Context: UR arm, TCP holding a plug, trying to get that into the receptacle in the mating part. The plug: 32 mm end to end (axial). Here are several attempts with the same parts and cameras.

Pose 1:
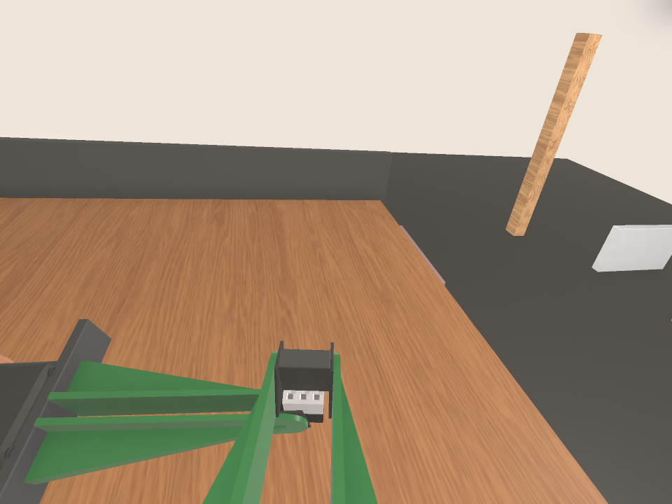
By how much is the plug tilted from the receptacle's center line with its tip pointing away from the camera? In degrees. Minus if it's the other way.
2

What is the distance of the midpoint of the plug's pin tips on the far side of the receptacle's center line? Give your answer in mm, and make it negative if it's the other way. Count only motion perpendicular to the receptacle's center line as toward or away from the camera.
-0.3

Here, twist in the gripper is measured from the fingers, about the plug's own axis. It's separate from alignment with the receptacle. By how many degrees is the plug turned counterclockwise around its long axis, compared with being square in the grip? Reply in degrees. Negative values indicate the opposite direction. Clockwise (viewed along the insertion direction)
0
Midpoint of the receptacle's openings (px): [303, 396]
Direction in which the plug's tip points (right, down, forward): [-0.03, 0.62, 0.78]

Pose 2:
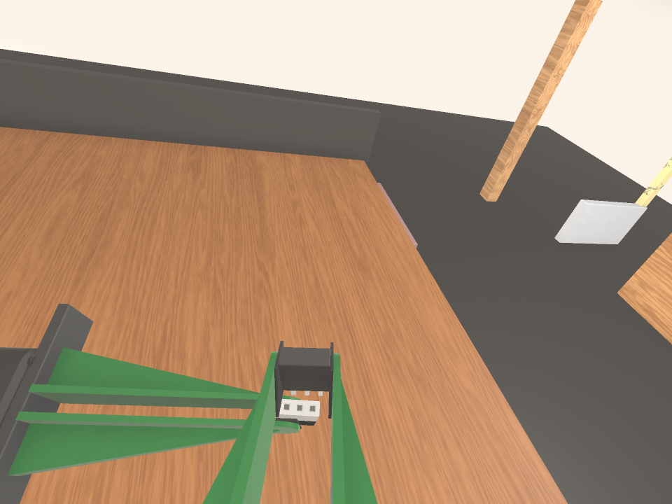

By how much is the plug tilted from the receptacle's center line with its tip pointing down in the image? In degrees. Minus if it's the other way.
8

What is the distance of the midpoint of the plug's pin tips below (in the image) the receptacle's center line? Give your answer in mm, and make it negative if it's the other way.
-3.3

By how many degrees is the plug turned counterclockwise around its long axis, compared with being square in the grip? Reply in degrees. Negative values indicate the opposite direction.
0
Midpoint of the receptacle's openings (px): [299, 407]
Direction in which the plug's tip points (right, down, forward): [-0.03, 0.65, 0.76]

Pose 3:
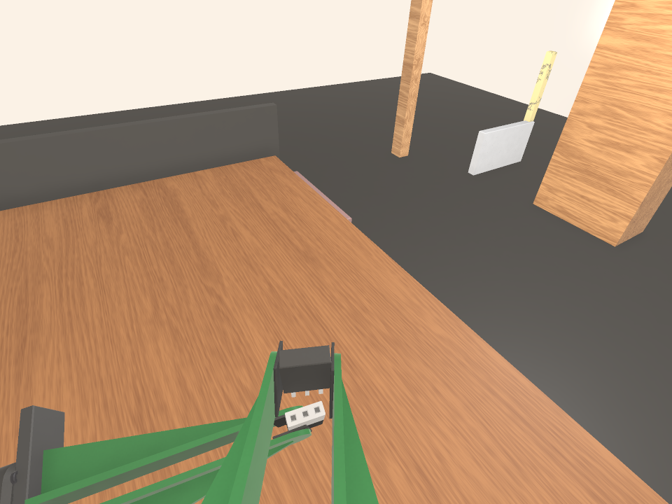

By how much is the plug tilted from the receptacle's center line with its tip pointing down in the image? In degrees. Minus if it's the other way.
7

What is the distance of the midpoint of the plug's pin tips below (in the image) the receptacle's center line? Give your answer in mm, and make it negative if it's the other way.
-3.9

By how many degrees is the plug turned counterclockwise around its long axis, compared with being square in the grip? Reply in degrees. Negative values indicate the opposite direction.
8
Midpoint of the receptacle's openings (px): [305, 413]
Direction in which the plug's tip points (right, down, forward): [-0.03, 0.65, 0.76]

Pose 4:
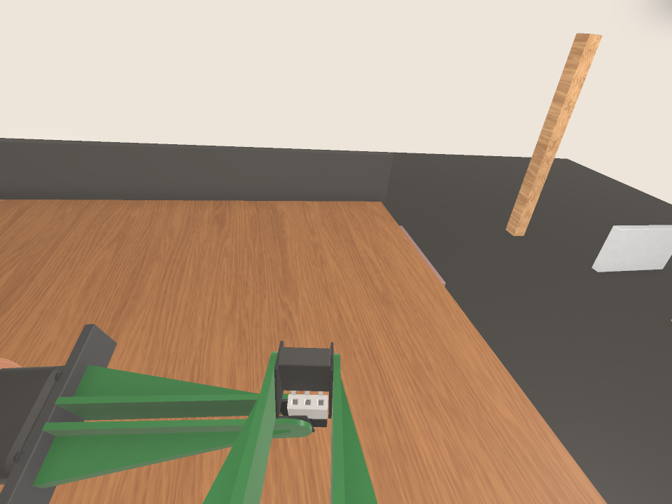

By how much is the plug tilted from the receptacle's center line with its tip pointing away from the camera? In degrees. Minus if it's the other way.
0

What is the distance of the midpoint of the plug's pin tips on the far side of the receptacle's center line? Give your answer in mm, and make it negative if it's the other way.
0.0

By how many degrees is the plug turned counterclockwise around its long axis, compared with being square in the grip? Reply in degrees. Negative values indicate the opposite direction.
0
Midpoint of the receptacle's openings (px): [307, 401]
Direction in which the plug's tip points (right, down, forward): [-0.03, 0.65, 0.76]
